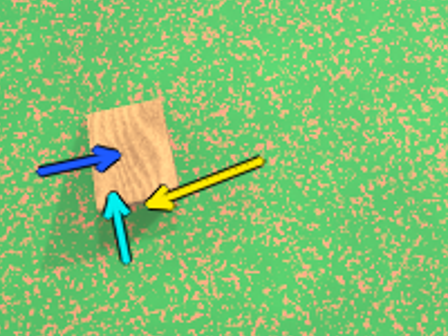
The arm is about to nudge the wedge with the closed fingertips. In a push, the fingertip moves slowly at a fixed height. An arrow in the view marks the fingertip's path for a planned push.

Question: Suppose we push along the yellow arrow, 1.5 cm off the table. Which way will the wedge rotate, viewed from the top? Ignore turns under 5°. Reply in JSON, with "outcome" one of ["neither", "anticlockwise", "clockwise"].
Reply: {"outcome": "clockwise"}
